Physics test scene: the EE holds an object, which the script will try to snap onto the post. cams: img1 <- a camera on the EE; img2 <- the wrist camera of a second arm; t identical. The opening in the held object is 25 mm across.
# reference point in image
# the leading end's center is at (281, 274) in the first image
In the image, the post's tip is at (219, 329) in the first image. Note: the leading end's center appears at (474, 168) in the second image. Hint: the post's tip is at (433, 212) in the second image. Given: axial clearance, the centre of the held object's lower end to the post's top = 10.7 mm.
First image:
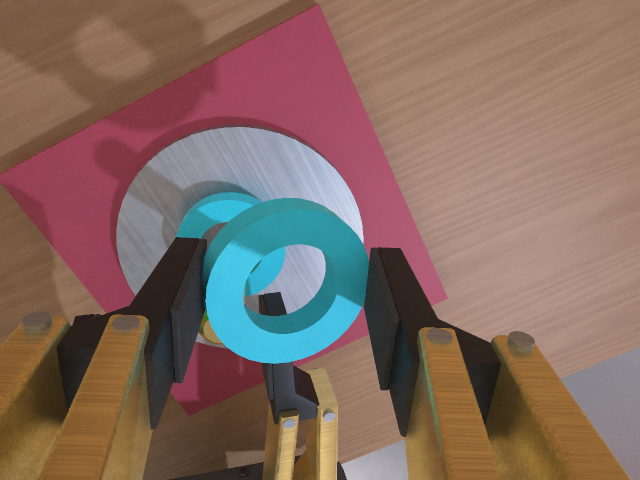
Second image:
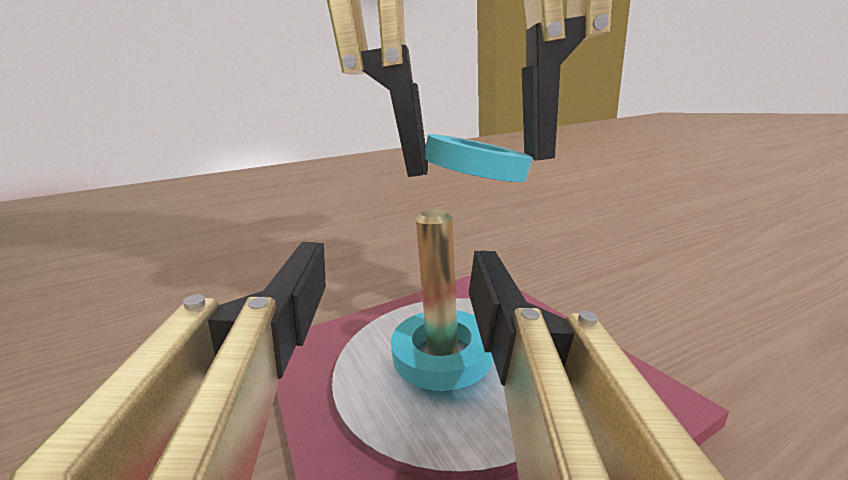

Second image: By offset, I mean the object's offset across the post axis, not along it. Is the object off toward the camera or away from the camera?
away from the camera
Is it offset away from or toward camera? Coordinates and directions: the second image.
Away
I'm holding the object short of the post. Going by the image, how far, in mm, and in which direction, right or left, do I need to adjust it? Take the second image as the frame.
16.2 mm, left
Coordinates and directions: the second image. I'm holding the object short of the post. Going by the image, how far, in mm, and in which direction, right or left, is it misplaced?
16.2 mm, right
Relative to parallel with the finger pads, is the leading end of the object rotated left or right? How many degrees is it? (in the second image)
left, 19°
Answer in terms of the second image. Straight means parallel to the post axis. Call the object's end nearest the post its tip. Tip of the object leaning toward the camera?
Yes
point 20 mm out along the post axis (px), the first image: (213, 372)
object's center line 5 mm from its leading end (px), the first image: (287, 283)
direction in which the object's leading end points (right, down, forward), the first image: [-0.35, -0.38, 0.85]
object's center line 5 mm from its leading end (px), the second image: (477, 155)
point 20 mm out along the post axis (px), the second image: (430, 157)
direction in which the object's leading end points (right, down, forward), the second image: [-0.19, 0.92, 0.35]
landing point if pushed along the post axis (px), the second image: (474, 193)
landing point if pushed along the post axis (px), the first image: (280, 256)
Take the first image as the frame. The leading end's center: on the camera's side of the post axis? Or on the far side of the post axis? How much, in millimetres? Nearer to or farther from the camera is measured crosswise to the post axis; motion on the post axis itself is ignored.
camera's side, 25.2 mm
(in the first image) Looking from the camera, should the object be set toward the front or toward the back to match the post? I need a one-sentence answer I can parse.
It should be set toward the back.
